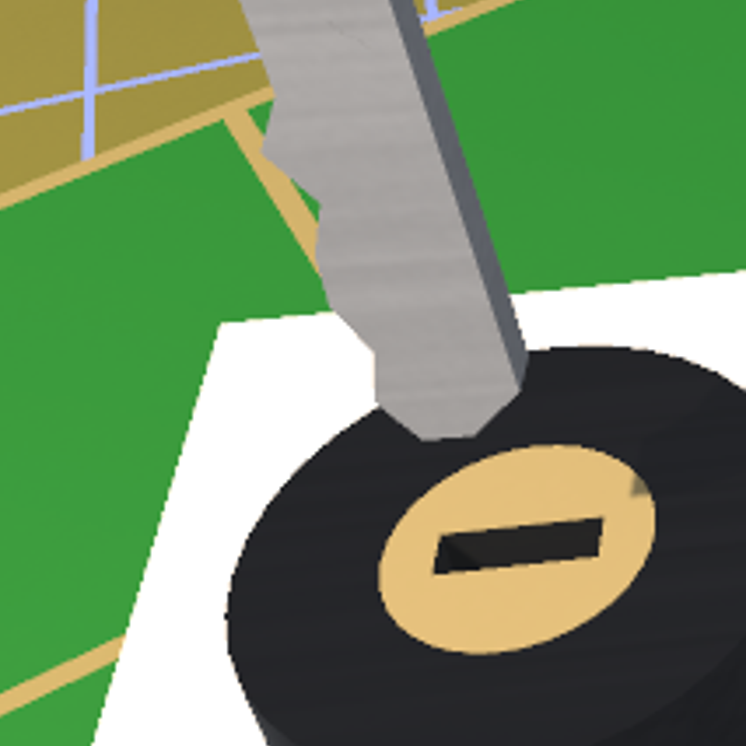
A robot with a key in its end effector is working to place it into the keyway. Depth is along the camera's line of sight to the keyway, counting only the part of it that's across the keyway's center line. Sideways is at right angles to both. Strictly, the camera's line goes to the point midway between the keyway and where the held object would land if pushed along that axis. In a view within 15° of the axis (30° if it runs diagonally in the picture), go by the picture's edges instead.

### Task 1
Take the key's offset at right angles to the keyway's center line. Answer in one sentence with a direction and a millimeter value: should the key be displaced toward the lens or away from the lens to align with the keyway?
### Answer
It should be displaced 2.2 mm away from the lens.
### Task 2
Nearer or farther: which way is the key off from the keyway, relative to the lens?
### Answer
Nearer
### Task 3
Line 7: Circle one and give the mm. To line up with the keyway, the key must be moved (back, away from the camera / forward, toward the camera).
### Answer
Back, away from the camera, 2.2 mm
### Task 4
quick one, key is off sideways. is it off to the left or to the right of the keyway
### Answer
to the left
